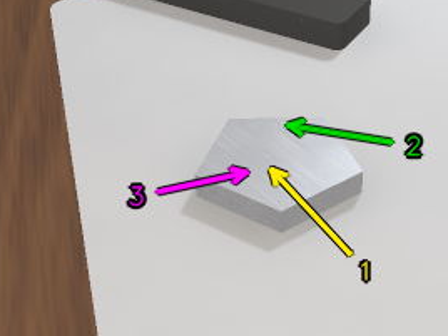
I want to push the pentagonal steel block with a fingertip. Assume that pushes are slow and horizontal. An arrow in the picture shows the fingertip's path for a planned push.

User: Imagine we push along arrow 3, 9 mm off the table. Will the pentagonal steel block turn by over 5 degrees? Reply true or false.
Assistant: false
